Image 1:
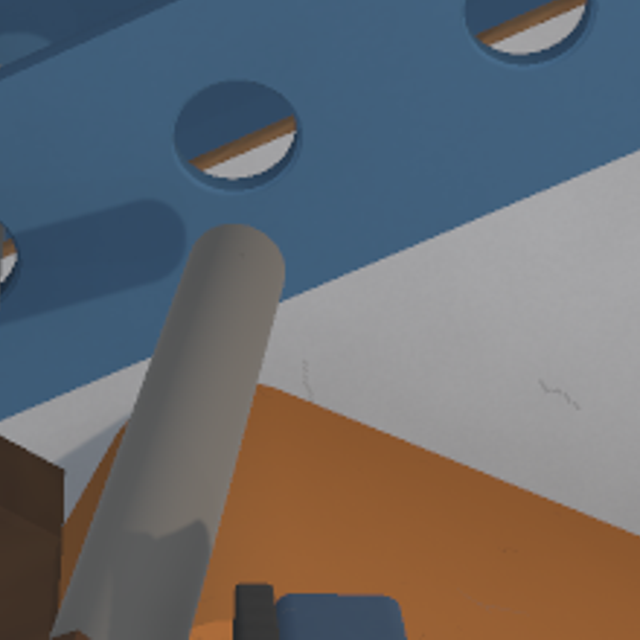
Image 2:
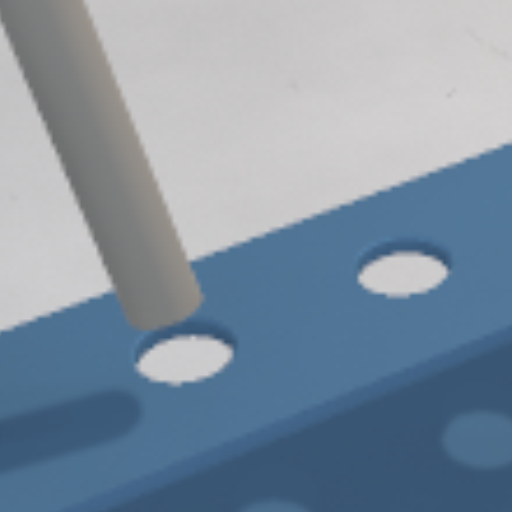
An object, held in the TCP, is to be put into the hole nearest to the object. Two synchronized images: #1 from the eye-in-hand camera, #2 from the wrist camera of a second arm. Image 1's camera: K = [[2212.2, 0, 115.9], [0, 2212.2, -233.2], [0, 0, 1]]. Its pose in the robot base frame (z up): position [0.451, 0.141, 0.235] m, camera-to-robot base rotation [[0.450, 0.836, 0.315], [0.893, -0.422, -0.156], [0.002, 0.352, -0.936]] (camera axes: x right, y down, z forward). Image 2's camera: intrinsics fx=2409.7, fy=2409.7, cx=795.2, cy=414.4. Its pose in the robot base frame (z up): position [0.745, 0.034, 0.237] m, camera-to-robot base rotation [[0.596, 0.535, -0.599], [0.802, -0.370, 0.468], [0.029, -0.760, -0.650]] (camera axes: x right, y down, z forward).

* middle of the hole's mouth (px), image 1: (235, 139)
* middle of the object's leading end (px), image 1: (236, 268)
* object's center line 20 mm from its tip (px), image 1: (197, 391)
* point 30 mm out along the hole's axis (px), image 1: (257, 346)
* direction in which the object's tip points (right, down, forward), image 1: [0.20, -0.24, 0.95]
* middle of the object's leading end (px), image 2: (165, 307)
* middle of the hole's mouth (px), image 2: (183, 349)
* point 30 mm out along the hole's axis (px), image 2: (143, 120)
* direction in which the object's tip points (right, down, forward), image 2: [0.19, 0.79, 0.58]
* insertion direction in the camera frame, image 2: [-0.03, 0.76, 0.65]
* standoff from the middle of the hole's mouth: 10.6 mm
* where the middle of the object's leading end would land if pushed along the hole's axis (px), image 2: (178, 384)
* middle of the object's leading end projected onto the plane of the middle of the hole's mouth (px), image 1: (230, 200)

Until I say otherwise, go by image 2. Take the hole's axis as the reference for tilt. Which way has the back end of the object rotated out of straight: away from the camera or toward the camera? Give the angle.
Away from the camera, 8°

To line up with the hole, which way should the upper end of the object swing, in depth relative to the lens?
Toward the lens

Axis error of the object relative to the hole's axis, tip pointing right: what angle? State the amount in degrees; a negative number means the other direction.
11

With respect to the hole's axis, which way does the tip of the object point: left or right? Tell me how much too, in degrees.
right, 11°

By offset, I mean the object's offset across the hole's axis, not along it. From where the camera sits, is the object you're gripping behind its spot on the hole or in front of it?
In front

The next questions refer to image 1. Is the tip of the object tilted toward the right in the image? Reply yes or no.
yes

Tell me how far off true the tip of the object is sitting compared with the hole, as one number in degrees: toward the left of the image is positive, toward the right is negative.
-11°

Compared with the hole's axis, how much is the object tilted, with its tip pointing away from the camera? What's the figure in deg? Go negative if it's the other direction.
8
